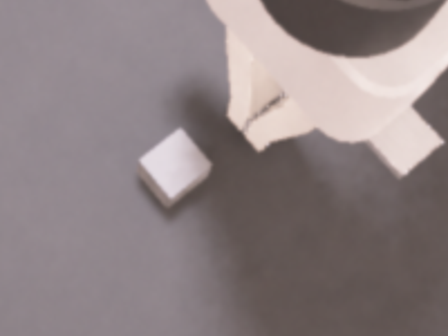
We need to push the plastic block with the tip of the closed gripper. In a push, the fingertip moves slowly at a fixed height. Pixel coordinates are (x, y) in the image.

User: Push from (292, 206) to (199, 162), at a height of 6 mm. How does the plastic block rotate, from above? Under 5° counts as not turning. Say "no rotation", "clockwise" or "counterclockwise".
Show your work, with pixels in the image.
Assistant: In the image, it goes mostly left.
The center of mass is at (173, 168).
The push's line passes above the center of mass.
Pushing left, above the center of mass, turns it counterclockwise.
Answer: counterclockwise
